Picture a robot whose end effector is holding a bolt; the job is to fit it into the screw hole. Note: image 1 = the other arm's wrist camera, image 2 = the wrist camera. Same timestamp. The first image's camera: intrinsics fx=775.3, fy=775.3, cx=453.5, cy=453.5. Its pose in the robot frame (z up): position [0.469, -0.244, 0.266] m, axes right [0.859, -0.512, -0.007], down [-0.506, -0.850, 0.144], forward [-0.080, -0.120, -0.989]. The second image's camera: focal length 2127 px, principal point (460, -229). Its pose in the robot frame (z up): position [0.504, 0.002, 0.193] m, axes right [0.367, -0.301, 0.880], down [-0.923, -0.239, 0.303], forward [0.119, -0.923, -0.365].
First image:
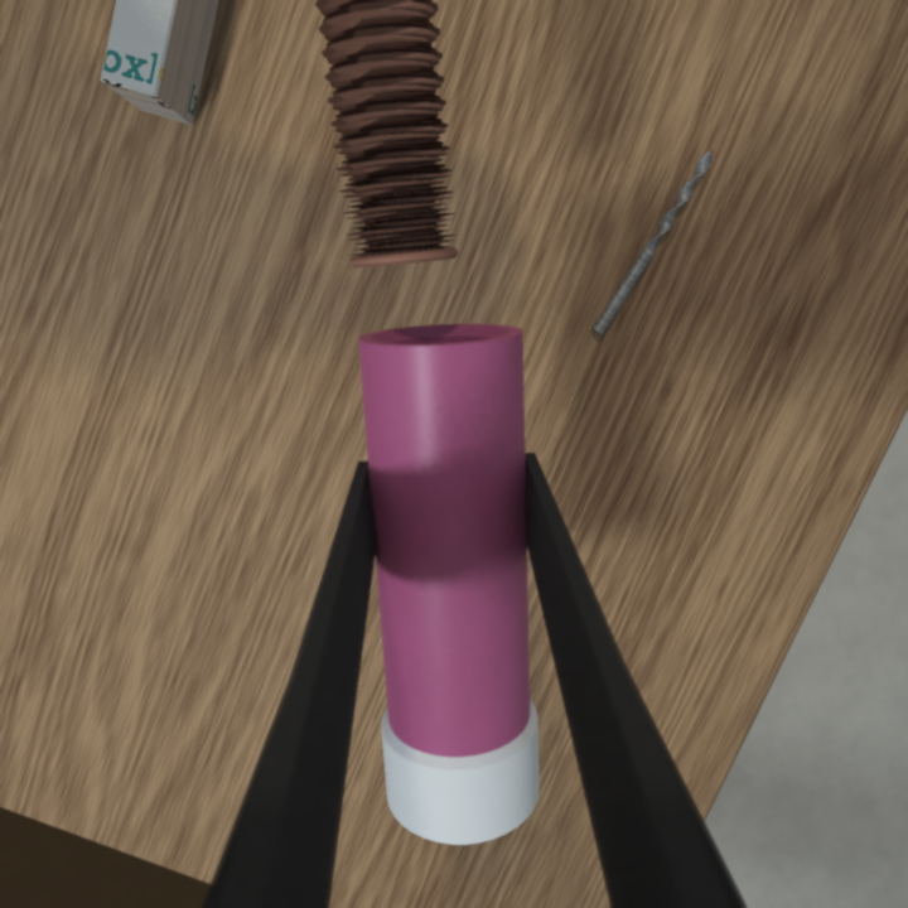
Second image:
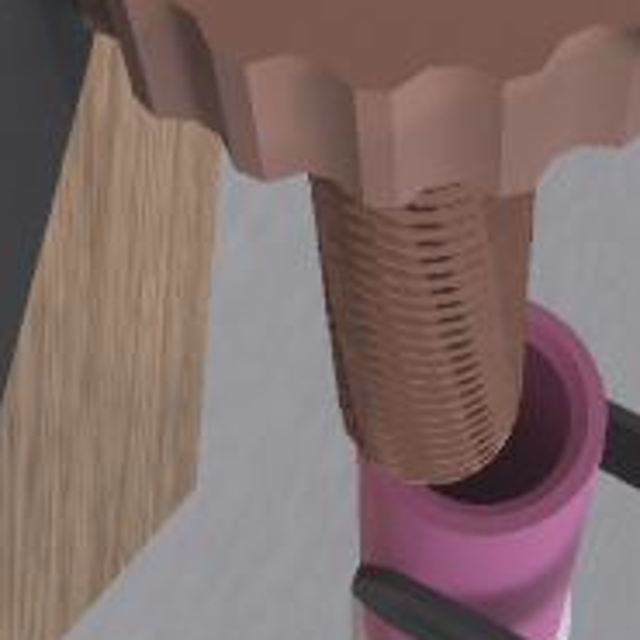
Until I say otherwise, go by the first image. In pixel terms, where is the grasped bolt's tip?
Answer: (404, 262)
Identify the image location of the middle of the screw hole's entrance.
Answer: (440, 333)
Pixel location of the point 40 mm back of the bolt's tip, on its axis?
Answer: (377, 10)
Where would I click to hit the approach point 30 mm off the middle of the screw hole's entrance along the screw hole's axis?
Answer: (431, 151)
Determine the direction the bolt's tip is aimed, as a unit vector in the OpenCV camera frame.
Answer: [0.09, 0.96, 0.27]
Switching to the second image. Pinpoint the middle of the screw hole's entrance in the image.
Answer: (481, 408)
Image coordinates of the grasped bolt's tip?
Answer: (429, 397)
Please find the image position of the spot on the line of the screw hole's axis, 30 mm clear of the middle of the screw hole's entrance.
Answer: (492, 304)
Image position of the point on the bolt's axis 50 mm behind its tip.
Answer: (423, 215)
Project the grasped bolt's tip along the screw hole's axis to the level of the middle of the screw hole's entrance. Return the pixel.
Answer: (427, 436)
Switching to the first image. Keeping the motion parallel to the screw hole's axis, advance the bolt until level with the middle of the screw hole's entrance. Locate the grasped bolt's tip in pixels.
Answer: (408, 332)
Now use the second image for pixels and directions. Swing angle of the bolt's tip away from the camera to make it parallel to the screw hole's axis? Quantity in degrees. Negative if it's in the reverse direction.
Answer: -2
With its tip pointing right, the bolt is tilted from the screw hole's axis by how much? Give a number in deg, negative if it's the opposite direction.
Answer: 1
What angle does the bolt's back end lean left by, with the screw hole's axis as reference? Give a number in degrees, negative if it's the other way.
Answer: 1
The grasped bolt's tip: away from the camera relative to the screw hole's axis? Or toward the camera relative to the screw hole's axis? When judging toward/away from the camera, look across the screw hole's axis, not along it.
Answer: toward
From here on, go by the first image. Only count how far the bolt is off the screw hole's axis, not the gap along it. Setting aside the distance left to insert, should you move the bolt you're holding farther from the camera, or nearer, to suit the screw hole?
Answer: Nearer
